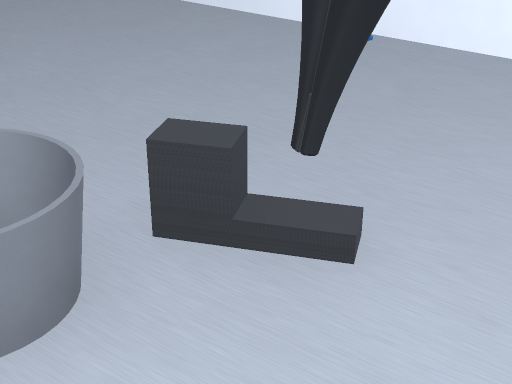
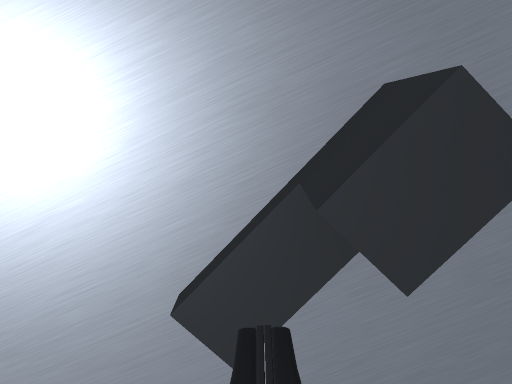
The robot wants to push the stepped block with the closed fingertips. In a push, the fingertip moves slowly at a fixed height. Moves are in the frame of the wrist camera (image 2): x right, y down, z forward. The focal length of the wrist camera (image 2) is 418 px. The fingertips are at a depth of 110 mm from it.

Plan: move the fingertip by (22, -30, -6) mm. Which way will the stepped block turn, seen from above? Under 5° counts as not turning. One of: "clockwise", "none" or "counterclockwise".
none
